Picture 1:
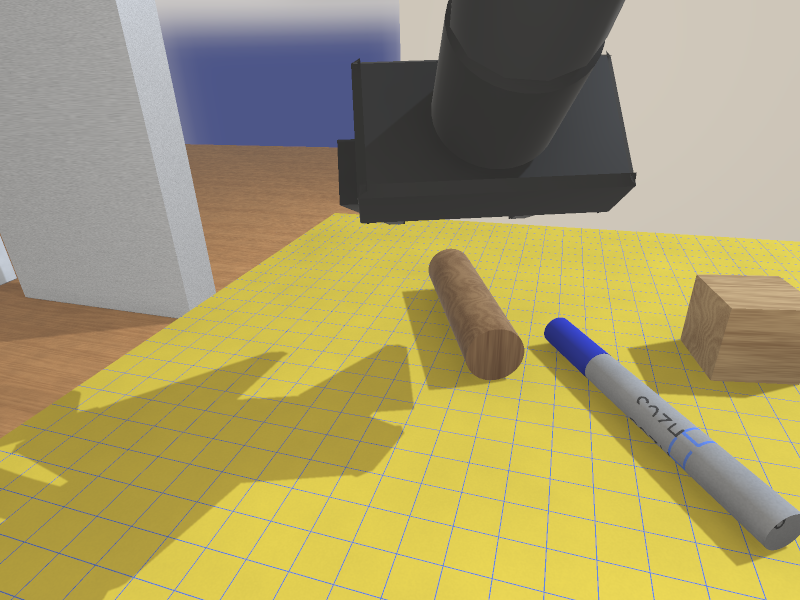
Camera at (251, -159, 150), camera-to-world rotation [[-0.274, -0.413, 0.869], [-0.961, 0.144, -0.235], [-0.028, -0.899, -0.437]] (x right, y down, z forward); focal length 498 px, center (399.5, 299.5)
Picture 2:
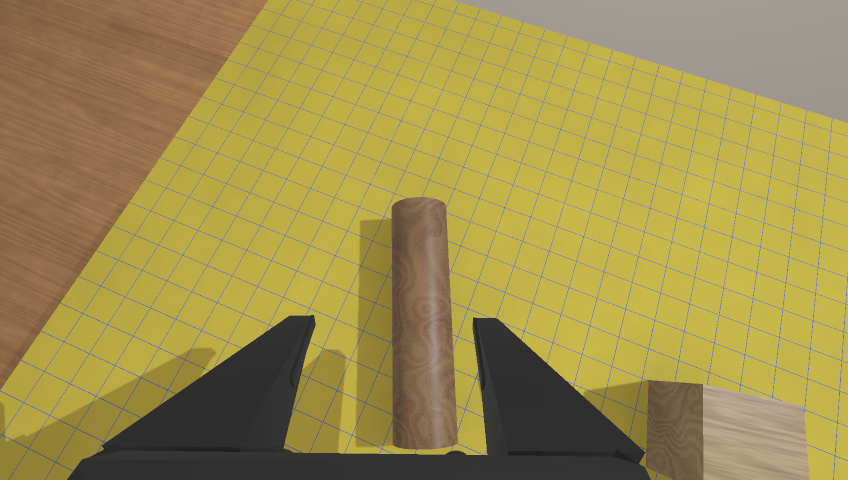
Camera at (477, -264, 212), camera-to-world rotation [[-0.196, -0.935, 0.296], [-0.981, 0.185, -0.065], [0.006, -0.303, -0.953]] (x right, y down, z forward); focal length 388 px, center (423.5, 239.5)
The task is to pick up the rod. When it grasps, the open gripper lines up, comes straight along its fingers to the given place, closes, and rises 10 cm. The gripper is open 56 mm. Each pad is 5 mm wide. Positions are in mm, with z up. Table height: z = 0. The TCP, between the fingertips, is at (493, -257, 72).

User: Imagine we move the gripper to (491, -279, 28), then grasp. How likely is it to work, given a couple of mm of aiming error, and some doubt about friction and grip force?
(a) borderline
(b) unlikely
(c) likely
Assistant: a

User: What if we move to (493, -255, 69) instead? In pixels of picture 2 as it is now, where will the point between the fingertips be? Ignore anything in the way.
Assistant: (388, 322)

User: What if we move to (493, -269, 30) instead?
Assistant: (424, 325)

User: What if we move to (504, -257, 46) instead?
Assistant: (393, 300)

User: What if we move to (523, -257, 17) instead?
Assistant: (390, 273)

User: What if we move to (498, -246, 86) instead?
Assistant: (355, 307)

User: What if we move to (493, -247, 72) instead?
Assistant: (365, 326)
